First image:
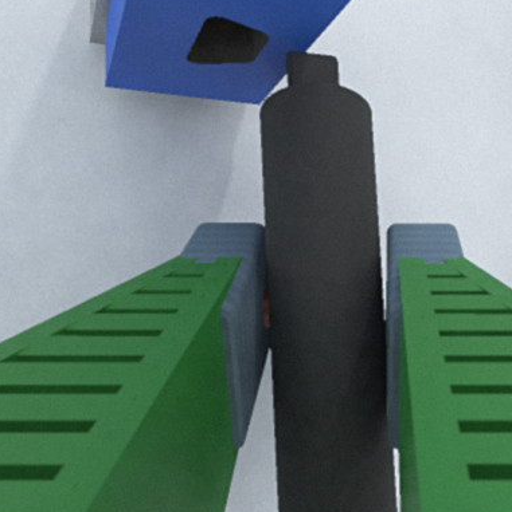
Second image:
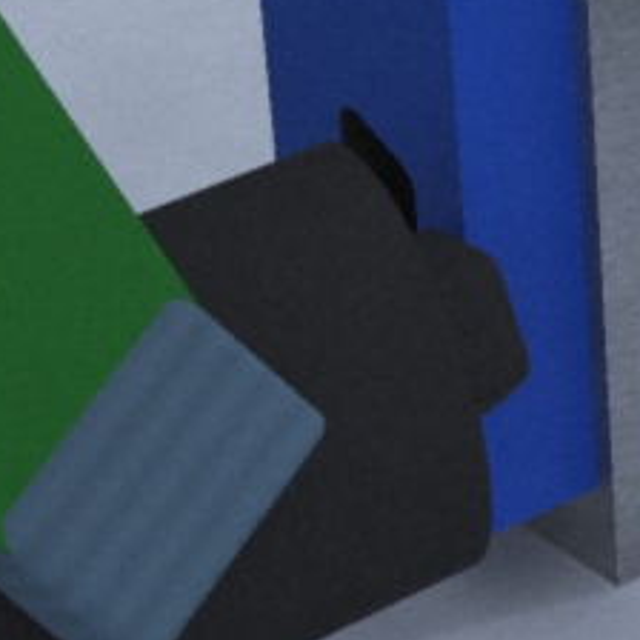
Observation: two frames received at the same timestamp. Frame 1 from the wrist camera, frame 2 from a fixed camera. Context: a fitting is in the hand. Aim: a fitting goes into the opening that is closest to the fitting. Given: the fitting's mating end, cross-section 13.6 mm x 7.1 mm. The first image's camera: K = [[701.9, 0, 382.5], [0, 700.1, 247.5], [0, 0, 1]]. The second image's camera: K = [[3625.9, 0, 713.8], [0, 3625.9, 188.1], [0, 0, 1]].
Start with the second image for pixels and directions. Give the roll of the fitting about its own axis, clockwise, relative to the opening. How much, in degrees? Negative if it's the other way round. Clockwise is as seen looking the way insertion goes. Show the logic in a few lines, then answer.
Across its tip, its midline runs from (459, 228) to (516, 402)
Matched to the opening, that would run from (481, 234) to (494, 396)
So it's rolled about 23° counterclockwise
Final answer: -23

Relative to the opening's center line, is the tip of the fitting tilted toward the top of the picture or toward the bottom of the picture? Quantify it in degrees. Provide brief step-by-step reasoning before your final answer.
Tip at (487, 316)
10 mm back along its center line: (370, 367)
If it were straight, that would be at (367, 364)
The difference has a component of 4.1 px toward the bottom of the picture
At about 14.95 px/mm, that's 4.1 / 14.95 = 0.3 mm
Its tail end leans asin(0.3 / 10) = 2° that way, so its tip points toward the top of the picture
Final answer: up, 2°

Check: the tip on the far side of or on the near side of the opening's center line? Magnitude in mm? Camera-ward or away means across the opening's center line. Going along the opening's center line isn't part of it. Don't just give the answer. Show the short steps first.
The second image: tip at (487, 316), opening at (381, 219)
The first image: tip at (313, 67), opening at (228, 45)
Let g be the gap along the axis, d the offset away from the second image's camera, and s the offset downward in the second image
s ≈ 8.9 mm
In the second image it looks -4.5 mm out along the axis: 0.88 g + 0.48 d - 0.01 s = -4.5
In the first image it looks 12.0 mm across the axis (right is positive): -0.95 d + 0.31 s = 12.0
Solving: g = 0.3 mm, d = -9.7 mm
Final answer: near side, 9.7 mm
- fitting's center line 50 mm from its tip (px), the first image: (333, 417)
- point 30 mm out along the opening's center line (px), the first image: (230, 267)
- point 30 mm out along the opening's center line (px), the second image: (7, 359)
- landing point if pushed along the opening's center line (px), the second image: (491, 314)
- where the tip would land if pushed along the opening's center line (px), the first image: (313, 65)

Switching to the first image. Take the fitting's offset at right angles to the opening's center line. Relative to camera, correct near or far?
Near

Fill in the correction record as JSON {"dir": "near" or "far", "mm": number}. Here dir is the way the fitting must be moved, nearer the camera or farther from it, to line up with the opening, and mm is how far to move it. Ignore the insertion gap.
{"dir": "near", "mm": 6.2}

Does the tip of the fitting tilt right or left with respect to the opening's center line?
left

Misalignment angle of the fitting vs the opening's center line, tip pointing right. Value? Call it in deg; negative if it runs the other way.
-2

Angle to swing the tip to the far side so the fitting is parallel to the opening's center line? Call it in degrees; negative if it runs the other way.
1

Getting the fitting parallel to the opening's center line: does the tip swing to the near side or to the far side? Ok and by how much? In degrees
far side, 1°
